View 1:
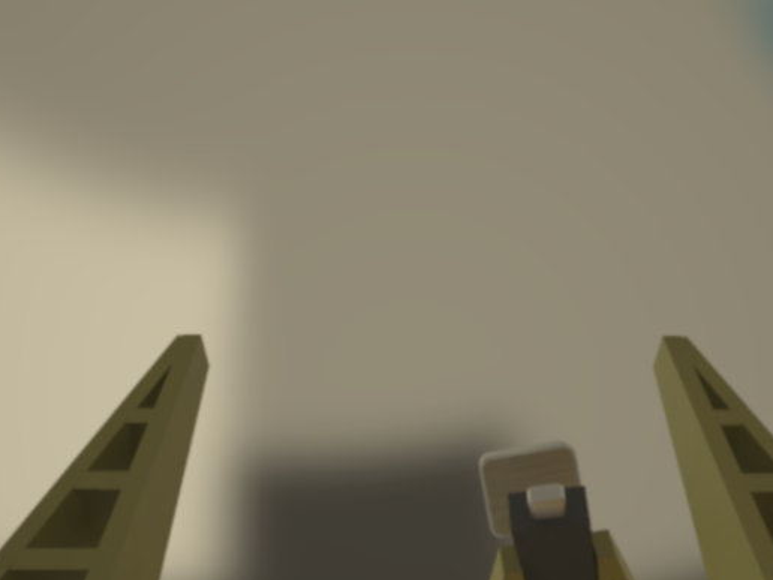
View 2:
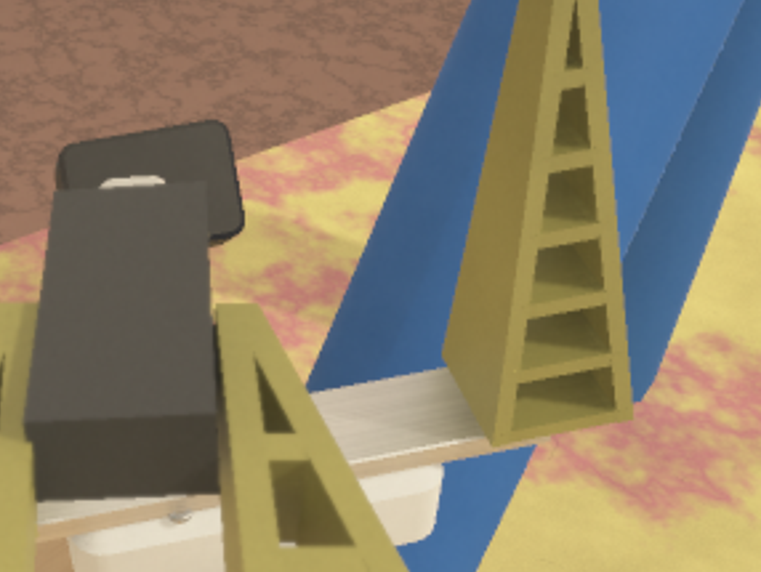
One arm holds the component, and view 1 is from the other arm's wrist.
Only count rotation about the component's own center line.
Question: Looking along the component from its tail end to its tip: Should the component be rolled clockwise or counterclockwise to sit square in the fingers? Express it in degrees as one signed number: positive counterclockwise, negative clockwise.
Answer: -6
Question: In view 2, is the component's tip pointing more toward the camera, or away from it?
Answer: Away
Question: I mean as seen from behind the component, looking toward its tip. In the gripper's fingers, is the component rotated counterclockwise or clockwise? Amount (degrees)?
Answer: Counterclockwise, 6°
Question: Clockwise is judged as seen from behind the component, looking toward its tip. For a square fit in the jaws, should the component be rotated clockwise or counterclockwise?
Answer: Clockwise
